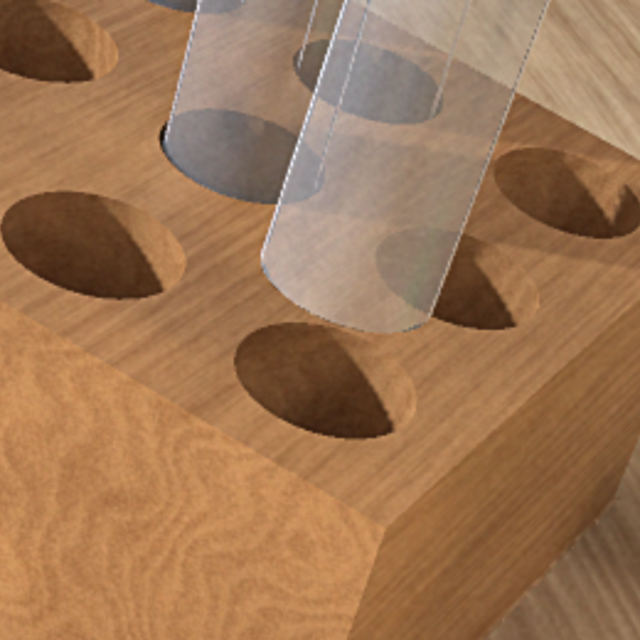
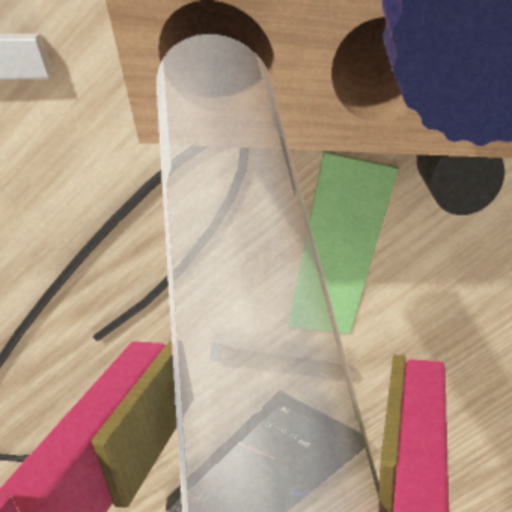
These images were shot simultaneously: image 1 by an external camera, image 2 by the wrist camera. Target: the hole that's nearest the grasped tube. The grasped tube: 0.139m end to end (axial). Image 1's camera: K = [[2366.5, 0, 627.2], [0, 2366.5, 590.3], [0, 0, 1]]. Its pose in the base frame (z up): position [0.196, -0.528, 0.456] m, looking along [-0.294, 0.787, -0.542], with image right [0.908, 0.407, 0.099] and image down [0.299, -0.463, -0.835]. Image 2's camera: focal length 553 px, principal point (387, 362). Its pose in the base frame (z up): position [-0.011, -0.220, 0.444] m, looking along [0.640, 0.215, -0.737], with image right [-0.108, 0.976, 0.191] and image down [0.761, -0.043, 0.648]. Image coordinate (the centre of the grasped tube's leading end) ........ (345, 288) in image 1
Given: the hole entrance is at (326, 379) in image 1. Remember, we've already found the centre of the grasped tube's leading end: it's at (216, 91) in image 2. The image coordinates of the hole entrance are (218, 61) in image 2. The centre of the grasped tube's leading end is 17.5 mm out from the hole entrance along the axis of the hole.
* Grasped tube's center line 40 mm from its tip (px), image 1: (425, 62)
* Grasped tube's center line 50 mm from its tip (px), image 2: (238, 224)
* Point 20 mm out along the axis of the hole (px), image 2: (217, 102)
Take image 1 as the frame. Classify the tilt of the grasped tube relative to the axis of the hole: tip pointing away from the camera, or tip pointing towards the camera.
Towards
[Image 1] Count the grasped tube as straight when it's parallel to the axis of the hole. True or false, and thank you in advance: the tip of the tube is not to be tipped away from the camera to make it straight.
False
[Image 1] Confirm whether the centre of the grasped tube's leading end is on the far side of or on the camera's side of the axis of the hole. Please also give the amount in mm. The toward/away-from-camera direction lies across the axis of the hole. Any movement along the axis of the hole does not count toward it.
Far side, 0.4 mm
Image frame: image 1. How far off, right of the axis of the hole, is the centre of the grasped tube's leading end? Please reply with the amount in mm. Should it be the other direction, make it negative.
-1.5
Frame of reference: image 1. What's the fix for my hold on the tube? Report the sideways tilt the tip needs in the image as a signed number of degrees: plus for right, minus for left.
2°
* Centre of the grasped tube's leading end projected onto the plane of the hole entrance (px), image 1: (318, 375)
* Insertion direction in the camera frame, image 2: [-0.16, -0.82, 0.55]
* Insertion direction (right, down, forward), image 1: [-0.32, 0.73, 0.60]
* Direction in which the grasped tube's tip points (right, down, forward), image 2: [-0.26, -0.81, 0.53]
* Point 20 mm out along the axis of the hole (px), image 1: (358, 279)
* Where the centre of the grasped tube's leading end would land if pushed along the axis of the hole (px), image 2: (217, 55)
